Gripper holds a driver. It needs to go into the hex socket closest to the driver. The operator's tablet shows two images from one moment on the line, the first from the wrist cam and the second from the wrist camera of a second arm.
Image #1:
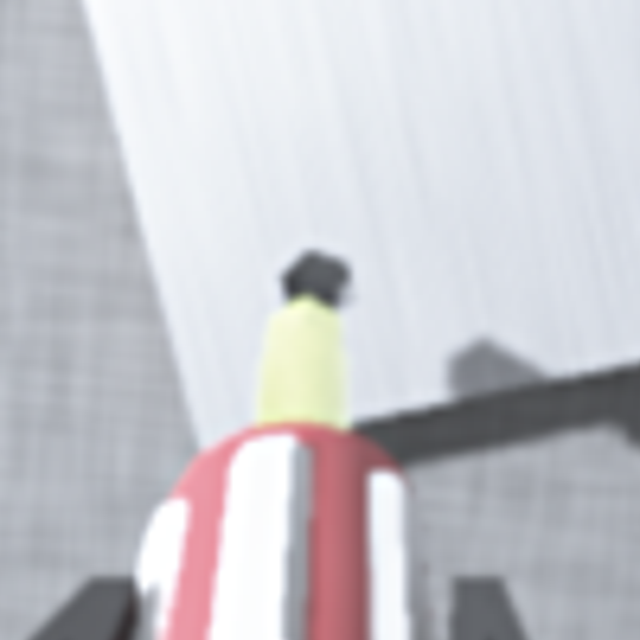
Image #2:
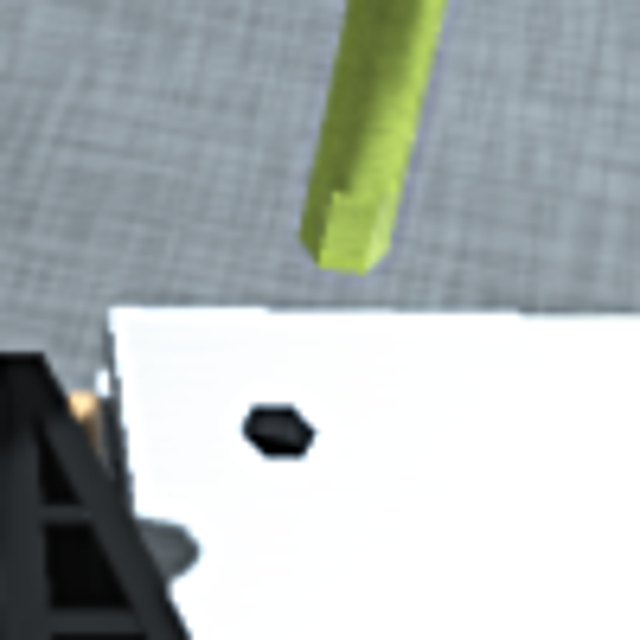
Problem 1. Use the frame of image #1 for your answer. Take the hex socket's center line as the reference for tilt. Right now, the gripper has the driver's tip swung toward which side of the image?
Left

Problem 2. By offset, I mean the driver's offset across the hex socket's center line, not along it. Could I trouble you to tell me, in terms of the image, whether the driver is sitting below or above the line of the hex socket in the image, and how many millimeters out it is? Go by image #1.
Above, 1.4 mm

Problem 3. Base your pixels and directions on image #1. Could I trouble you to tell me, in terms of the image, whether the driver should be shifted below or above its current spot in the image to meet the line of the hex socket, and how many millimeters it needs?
Below, 1.4 mm

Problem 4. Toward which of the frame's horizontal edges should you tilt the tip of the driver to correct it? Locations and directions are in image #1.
Toward the bottom edge

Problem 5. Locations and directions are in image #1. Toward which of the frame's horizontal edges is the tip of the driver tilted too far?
Toward the top edge

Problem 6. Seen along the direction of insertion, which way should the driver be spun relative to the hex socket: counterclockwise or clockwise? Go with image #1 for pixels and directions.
It should be spun counterclockwise.

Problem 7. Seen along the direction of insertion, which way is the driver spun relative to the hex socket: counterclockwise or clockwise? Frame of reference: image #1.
It's spun clockwise.

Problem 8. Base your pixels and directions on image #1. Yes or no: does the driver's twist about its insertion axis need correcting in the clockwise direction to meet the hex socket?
No
